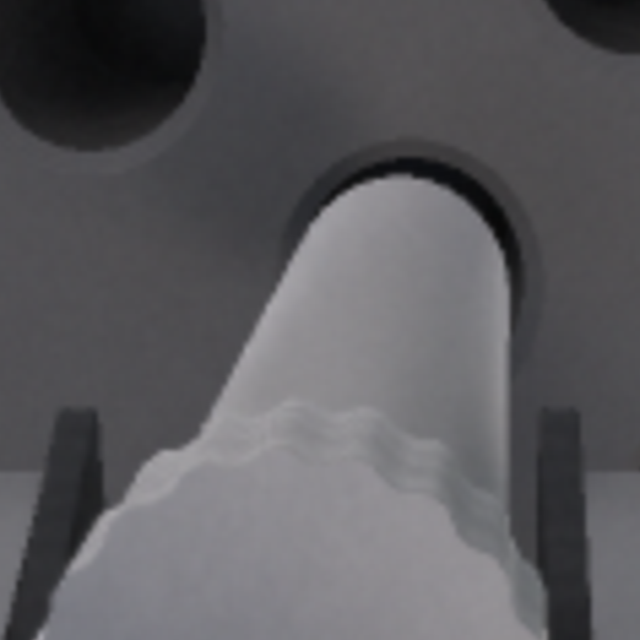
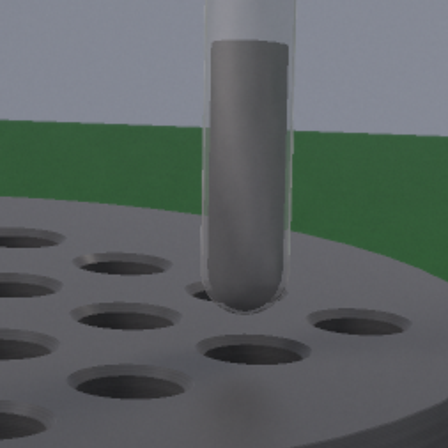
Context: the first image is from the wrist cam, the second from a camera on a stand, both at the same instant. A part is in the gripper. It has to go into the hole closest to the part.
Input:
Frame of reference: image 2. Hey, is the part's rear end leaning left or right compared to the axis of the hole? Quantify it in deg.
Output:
2° left
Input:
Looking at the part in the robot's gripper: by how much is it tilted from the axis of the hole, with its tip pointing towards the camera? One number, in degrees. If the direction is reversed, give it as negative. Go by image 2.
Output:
-1
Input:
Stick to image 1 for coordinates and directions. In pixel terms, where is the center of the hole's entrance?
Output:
[409, 284]
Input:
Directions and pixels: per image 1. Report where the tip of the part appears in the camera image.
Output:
[403, 275]
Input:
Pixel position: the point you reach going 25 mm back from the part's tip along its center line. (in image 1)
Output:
[389, 334]
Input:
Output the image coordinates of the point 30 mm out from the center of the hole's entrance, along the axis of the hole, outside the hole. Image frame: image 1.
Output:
[398, 368]
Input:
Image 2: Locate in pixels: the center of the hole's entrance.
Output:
[253, 349]
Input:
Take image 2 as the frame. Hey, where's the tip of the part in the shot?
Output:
[244, 312]
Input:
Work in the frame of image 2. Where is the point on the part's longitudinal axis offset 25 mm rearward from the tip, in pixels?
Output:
[246, 204]
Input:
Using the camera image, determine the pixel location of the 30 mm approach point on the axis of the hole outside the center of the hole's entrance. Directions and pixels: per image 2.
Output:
[261, 220]
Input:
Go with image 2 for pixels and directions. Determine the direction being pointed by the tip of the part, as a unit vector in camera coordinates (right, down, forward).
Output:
[-0.06, 0.97, 0.21]
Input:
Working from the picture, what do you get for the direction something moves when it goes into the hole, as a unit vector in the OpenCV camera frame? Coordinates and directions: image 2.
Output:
[-0.09, 0.98, 0.20]
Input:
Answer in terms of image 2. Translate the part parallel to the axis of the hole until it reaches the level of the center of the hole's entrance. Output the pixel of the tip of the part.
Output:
[242, 348]
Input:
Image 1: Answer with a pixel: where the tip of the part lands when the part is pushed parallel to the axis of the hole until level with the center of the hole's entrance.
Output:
[406, 255]
